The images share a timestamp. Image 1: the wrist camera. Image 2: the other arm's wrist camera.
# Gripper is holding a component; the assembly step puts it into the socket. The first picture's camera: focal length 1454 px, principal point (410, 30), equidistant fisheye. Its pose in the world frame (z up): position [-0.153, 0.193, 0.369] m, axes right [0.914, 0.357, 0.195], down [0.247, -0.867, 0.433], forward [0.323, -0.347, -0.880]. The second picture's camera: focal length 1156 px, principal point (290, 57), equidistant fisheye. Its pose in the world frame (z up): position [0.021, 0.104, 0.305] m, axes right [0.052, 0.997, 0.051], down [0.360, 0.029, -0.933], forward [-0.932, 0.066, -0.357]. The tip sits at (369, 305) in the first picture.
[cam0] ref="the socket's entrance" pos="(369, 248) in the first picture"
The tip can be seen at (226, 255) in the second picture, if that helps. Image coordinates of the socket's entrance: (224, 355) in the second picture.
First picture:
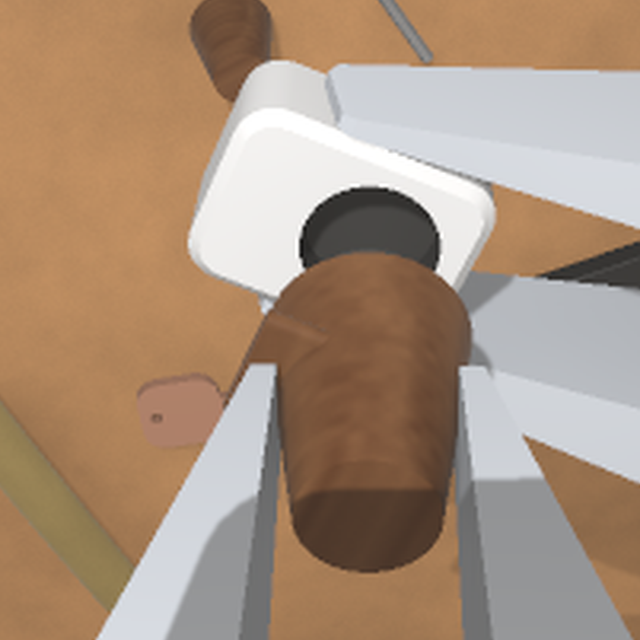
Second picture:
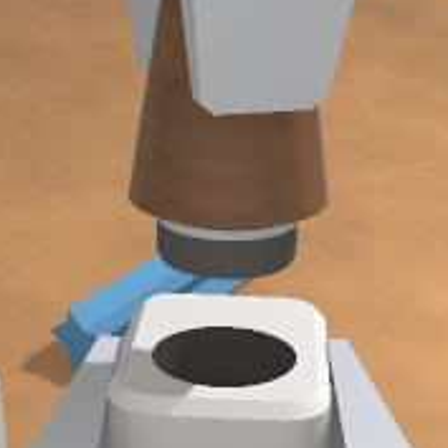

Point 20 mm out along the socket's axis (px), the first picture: (369, 340)
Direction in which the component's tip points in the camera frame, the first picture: [-0.02, -0.38, 0.93]
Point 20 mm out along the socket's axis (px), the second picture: (228, 197)
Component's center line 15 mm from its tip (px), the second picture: (230, 131)
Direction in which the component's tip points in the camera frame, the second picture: [-0.04, 0.98, 0.18]
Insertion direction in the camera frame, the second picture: [-0.04, 0.98, 0.18]
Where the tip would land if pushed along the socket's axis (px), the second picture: (224, 355)
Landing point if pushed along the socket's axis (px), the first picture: (369, 248)
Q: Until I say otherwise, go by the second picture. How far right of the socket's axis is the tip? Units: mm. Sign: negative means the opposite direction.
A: 0.0
